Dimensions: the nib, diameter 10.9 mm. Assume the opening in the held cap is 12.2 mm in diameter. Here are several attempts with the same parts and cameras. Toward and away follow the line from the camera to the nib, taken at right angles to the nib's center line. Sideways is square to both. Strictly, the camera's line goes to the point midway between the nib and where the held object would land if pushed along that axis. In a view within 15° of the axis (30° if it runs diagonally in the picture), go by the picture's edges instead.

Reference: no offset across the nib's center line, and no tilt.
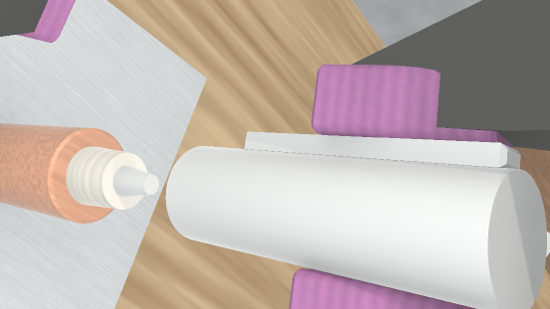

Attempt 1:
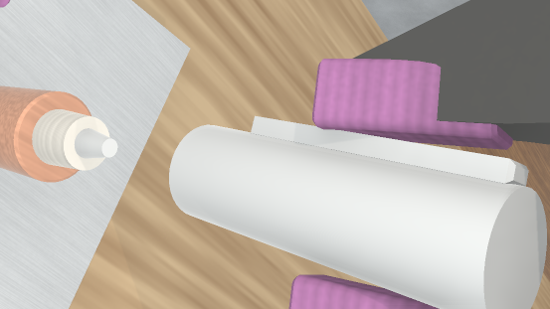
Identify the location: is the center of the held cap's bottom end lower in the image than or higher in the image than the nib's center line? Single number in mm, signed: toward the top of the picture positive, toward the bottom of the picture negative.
-0.4
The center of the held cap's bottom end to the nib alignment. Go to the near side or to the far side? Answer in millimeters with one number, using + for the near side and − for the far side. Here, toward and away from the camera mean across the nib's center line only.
4.1
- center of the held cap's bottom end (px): (203, 170)
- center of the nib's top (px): (109, 148)
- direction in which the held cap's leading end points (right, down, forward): [-0.64, -0.05, 0.77]

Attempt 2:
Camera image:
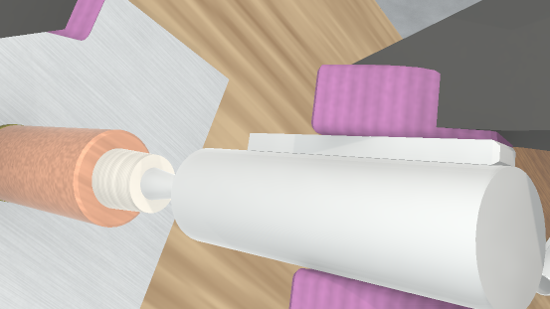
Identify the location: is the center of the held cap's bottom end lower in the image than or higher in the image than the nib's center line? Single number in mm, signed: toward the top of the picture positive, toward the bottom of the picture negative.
-0.4
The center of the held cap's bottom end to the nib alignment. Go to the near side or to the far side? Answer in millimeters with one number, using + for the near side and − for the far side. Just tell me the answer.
-0.2
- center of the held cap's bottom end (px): (206, 194)
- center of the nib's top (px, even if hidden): (180, 187)
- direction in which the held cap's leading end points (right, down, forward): [-0.61, 0.07, 0.79]

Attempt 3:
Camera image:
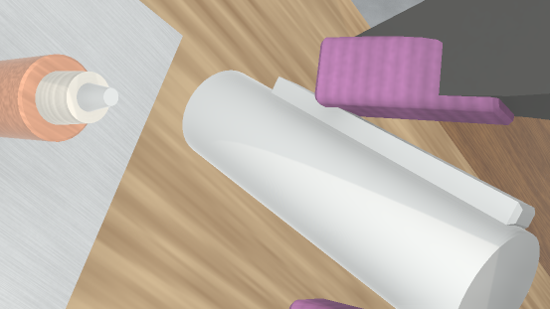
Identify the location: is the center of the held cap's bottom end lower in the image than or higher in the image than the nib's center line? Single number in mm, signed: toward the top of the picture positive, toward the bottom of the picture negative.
-2.6
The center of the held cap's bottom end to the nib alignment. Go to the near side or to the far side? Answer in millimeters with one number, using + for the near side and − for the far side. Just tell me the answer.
3.0
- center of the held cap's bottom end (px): (219, 112)
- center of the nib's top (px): (111, 97)
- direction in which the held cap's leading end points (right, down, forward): [-0.55, -0.33, 0.77]

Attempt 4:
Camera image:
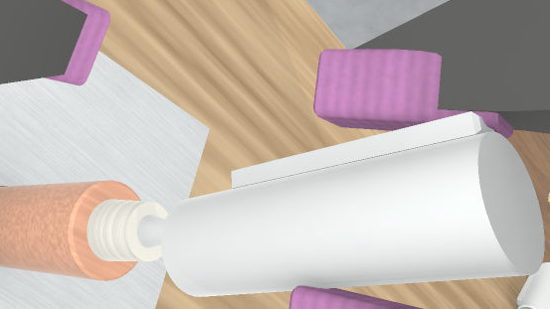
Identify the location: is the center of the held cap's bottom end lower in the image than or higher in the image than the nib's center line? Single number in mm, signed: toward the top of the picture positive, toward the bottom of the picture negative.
-2.0
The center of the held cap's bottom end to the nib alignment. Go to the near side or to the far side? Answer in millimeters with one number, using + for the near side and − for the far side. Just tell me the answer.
-3.3
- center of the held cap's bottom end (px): (195, 246)
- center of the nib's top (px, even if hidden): (178, 232)
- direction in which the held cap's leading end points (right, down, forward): [-0.67, 0.30, 0.68]

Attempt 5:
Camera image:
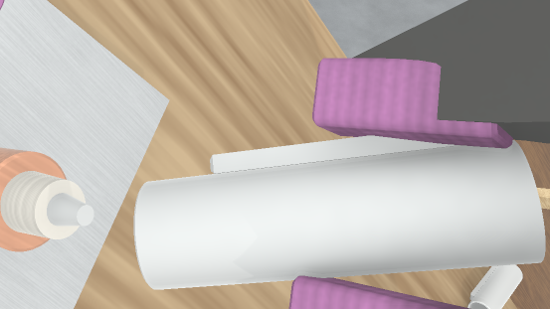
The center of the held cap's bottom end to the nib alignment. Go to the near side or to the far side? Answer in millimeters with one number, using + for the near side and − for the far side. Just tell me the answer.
-2.1
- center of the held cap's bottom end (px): (151, 234)
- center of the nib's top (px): (85, 215)
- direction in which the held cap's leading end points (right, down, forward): [-0.96, 0.16, 0.25]

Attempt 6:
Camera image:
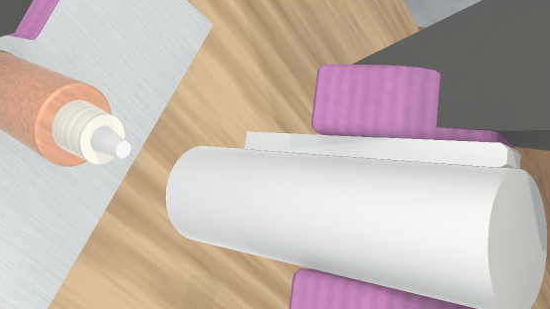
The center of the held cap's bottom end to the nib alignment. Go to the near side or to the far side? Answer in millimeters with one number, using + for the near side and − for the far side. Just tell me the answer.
-1.8
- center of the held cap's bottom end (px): (200, 192)
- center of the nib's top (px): (123, 149)
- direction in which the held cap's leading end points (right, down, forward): [-0.65, 0.05, 0.75]
